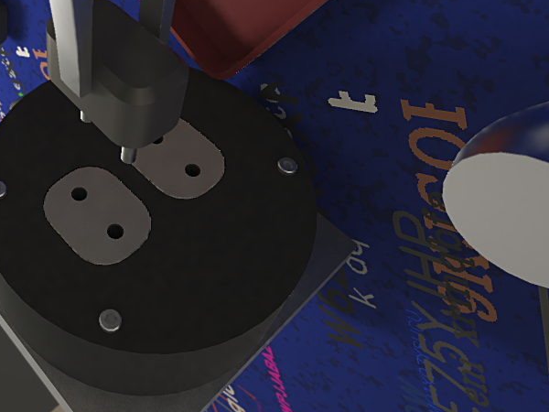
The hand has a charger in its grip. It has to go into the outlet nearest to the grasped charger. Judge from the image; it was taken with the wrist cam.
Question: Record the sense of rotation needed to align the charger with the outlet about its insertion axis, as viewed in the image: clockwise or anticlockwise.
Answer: anticlockwise
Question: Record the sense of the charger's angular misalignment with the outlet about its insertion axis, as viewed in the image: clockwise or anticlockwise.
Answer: clockwise
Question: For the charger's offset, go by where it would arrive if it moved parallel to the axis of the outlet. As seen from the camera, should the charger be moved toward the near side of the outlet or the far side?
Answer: near
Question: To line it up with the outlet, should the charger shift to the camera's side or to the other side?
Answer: the camera's side
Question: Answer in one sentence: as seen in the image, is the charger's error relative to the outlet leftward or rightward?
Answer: Its error is rightward.
